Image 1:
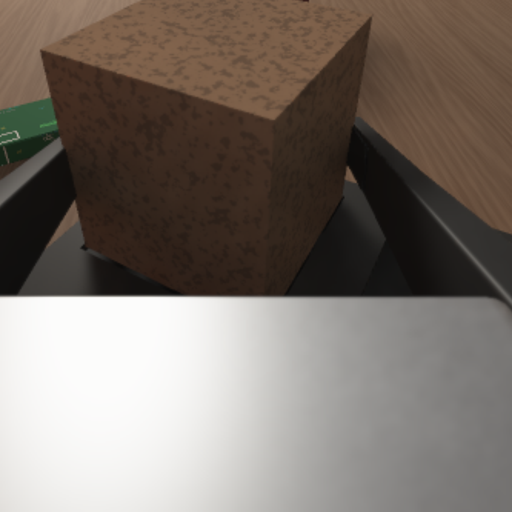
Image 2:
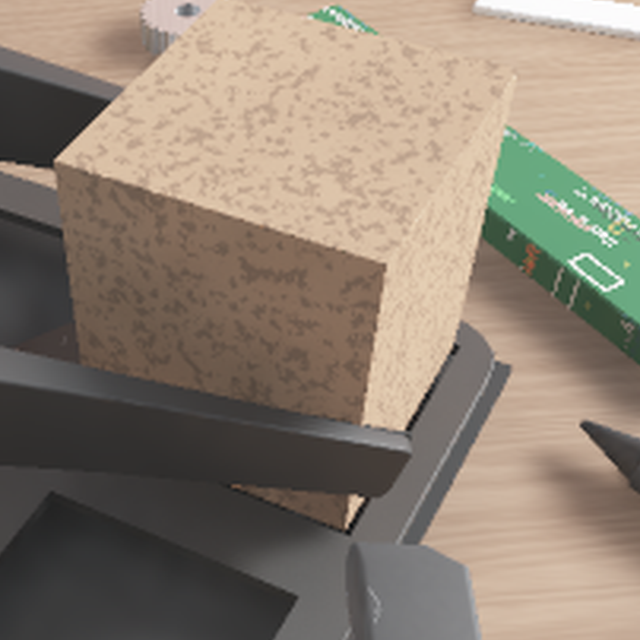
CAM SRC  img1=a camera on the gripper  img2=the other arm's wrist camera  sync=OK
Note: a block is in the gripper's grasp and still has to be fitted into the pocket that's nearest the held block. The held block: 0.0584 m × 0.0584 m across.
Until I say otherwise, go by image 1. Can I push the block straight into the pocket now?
Yes. It's lined up and straight, so push it straight in.

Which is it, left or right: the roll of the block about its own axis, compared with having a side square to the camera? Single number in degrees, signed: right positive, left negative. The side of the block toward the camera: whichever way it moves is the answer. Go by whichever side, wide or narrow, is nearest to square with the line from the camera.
-31

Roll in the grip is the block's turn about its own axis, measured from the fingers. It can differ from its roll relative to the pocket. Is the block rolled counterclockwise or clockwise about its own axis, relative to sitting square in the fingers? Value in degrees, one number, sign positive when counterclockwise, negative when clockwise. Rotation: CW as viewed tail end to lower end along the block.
-29

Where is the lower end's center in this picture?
(221, 221)

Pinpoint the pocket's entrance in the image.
(219, 220)

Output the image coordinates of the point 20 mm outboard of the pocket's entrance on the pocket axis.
(218, 171)

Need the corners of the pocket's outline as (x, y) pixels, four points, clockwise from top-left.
(79, 248), (192, 144), (345, 196), (262, 337)

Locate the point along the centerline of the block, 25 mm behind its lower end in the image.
(220, 157)

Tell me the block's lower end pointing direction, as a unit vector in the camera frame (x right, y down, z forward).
[-0.01, 0.81, 0.58]

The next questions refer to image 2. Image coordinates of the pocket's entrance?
(277, 387)

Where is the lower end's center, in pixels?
(275, 387)

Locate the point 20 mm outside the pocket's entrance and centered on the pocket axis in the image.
(282, 315)

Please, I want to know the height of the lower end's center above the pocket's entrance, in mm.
0.4

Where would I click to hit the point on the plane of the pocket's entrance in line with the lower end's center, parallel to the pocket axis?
(275, 388)

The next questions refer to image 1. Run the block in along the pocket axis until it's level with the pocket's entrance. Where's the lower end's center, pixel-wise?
(221, 221)
